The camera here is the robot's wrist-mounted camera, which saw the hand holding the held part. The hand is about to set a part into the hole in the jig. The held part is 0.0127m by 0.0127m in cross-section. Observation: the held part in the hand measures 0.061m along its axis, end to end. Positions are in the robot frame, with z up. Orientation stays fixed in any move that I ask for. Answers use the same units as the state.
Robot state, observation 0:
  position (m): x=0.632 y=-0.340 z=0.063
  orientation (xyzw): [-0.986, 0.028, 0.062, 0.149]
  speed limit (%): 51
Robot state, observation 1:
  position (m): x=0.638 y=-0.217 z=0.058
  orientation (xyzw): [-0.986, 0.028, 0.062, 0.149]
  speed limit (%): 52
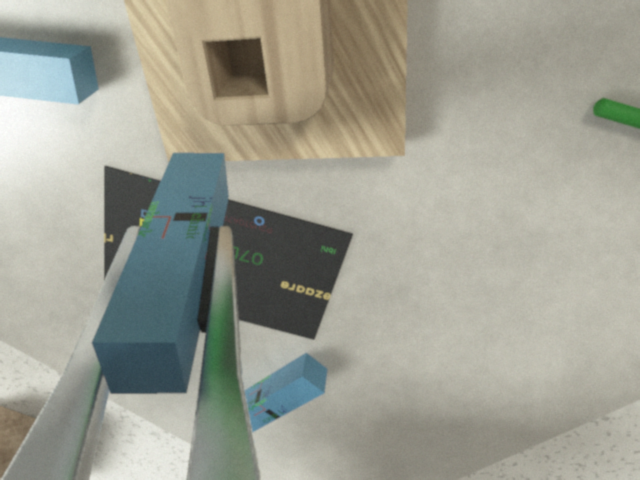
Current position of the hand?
x=0.638 y=-0.217 z=0.058
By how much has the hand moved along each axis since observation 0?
x=0.006 y=0.123 z=-0.005
